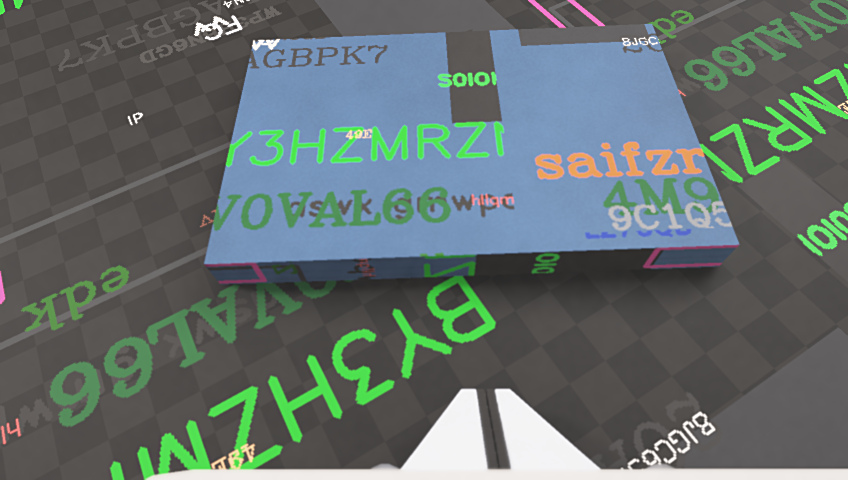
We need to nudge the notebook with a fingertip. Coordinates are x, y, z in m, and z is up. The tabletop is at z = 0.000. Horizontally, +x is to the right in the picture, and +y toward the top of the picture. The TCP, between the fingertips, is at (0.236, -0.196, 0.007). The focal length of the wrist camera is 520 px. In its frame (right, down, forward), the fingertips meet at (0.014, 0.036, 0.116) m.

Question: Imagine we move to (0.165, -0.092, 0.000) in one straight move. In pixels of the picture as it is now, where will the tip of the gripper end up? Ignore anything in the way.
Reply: (254, 100)

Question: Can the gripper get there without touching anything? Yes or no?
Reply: No
